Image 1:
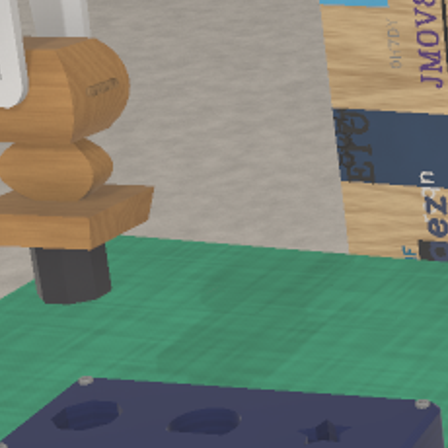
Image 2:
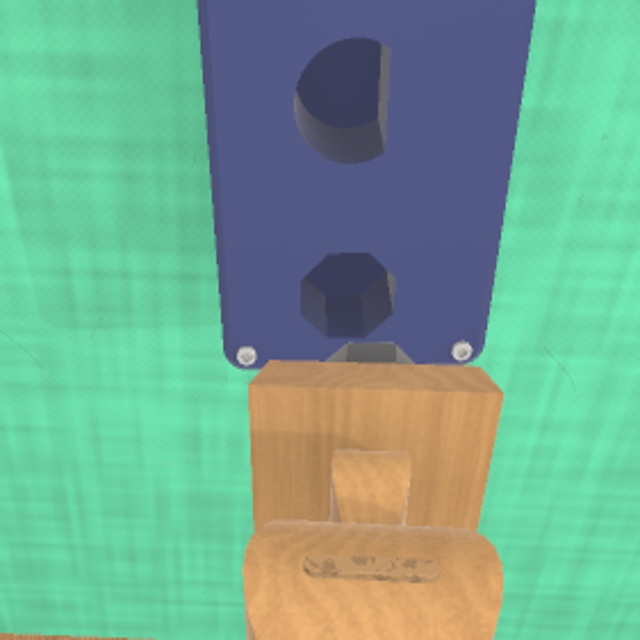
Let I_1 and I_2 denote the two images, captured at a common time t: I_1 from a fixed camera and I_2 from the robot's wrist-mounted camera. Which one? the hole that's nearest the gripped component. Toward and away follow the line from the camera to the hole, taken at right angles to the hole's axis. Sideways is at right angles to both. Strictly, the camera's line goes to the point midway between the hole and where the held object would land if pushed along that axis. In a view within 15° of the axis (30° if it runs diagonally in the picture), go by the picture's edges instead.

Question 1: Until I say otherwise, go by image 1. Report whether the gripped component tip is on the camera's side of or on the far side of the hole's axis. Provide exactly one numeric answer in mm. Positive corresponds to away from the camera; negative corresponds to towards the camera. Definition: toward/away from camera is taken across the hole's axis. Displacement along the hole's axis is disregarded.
-4
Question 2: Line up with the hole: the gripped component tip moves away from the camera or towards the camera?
Away
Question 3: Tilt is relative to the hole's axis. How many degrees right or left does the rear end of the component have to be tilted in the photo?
1.5° left.
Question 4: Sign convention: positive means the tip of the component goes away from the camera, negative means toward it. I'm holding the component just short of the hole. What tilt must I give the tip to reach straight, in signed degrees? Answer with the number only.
3.9
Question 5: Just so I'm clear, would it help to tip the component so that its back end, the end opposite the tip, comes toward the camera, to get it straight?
Yes
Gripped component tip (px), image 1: (75, 294)
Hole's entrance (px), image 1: (87, 415)
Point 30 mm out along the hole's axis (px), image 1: (71, 328)
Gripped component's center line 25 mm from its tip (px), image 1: (62, 215)
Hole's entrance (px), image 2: (347, 297)
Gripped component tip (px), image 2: (368, 388)
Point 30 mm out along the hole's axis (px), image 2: (354, 373)
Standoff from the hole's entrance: 42 mm
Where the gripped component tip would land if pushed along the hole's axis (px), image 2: (356, 276)
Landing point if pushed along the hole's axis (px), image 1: (98, 418)
